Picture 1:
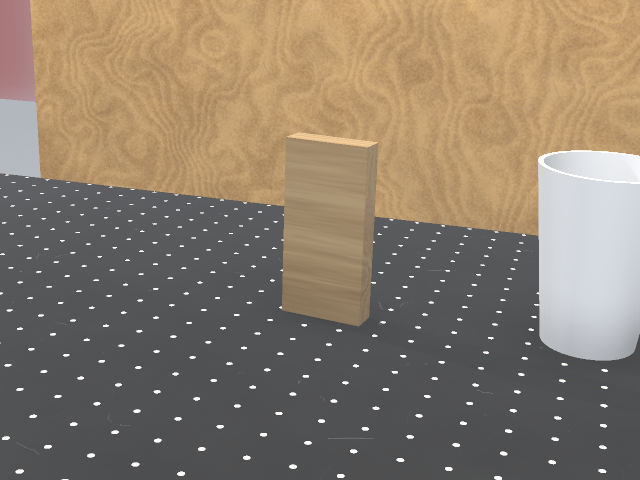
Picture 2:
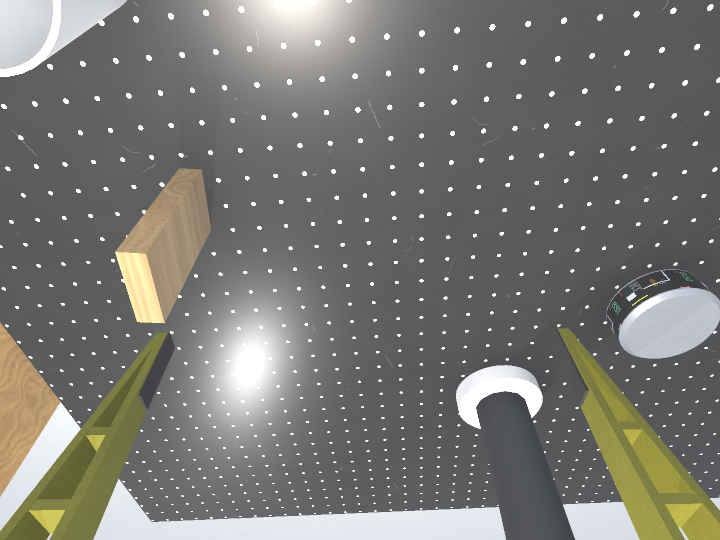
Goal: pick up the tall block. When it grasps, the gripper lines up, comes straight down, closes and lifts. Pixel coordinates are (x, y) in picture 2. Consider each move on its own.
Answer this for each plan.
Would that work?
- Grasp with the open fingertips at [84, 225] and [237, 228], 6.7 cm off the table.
Yes.
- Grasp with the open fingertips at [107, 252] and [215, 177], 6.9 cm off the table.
No.
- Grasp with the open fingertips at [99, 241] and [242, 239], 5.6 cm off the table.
Yes.
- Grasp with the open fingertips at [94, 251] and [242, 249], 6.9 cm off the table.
Yes.
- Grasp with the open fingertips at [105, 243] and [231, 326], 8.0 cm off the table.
No.
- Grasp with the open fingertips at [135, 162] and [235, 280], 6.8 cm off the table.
No.
